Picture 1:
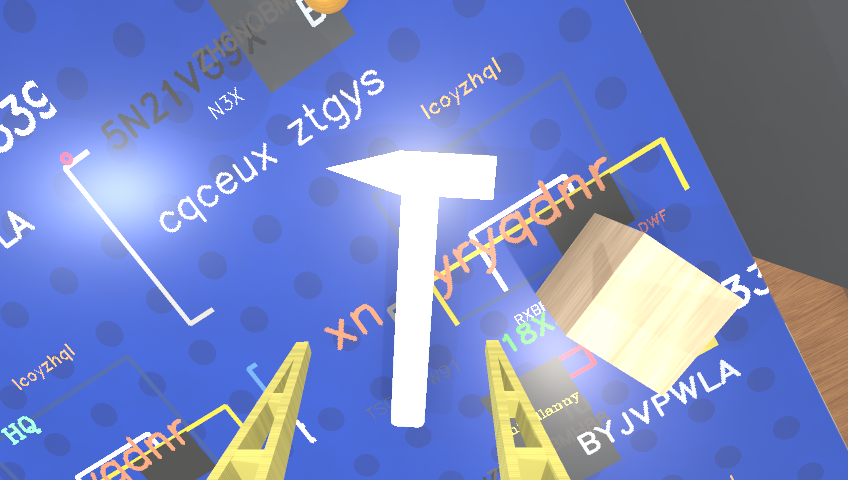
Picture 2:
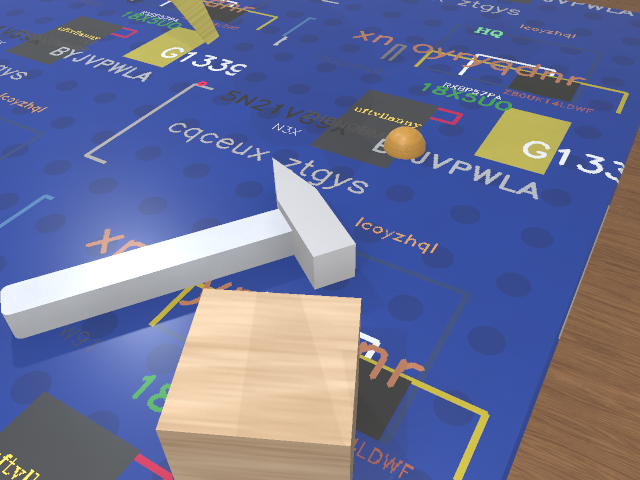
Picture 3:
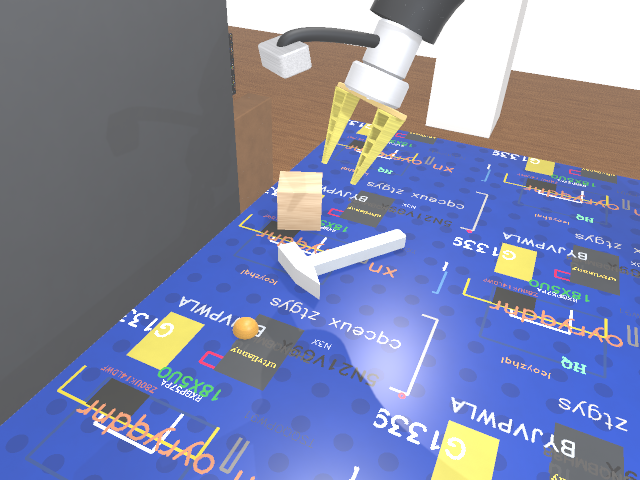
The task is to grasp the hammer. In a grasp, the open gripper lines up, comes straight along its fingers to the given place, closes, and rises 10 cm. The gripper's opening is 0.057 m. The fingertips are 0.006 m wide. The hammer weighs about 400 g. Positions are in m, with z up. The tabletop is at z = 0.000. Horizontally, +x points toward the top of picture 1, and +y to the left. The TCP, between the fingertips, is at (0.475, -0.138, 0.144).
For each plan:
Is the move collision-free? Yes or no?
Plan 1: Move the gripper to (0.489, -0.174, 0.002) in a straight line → No
